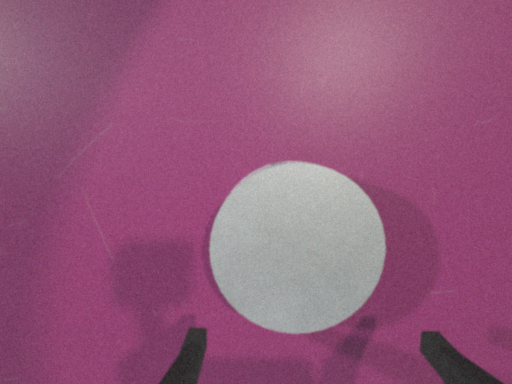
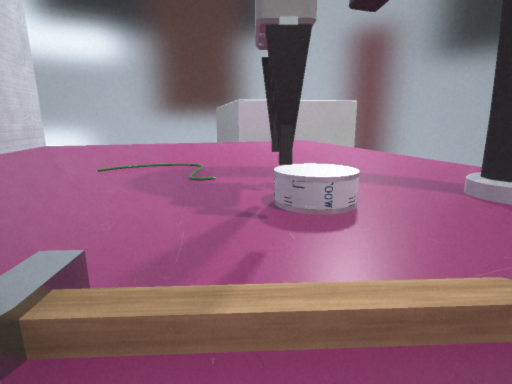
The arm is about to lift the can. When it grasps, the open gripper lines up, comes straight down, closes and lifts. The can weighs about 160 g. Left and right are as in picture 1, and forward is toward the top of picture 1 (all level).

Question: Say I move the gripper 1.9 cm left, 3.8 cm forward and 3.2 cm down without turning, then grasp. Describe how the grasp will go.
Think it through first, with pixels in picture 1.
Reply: Open fingertips: [180, 238] and [360, 241]
Their height above the table: 1.6 cm
Way in: a finger hits the can at [375, 241].
Answer: A finger hits the can on the way in.

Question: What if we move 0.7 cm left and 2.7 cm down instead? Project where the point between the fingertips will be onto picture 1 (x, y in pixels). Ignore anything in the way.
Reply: [292, 310]

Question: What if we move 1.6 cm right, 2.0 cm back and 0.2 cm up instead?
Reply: [348, 382]

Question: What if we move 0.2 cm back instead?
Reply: [313, 343]

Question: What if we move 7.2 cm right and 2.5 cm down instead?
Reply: [441, 312]

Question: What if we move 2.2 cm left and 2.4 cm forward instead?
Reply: [264, 289]
